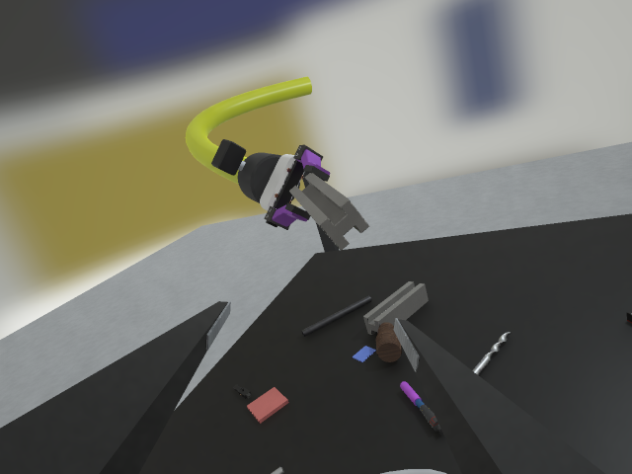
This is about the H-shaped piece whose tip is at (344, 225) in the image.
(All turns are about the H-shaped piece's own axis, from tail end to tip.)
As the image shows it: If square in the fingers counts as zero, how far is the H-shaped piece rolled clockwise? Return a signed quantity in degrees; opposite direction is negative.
21

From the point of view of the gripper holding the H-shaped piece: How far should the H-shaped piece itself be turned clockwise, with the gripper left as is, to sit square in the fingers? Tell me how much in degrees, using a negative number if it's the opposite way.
21

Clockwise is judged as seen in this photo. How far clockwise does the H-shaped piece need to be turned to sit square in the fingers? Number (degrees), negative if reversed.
-21
